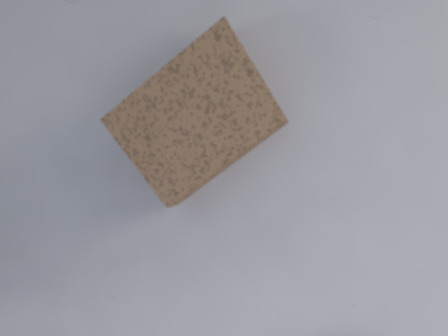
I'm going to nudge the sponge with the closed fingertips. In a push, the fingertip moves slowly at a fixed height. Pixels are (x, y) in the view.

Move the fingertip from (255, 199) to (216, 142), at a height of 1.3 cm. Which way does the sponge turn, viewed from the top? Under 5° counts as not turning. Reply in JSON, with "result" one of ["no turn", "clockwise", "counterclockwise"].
{"result": "no turn"}
